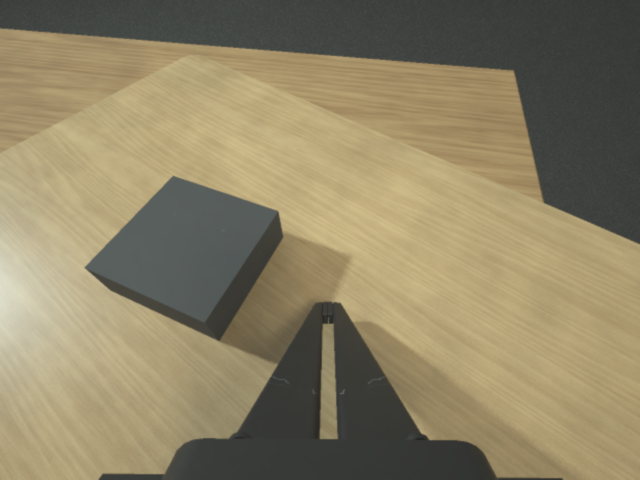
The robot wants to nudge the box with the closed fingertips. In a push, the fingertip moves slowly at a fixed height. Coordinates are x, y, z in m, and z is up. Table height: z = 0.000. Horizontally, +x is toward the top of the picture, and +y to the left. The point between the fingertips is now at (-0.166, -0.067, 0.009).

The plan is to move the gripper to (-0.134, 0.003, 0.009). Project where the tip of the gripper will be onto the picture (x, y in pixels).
(204, 255)

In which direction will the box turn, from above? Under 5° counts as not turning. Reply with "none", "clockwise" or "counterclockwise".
none

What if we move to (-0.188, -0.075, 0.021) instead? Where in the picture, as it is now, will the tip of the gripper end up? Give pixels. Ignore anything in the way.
(348, 340)
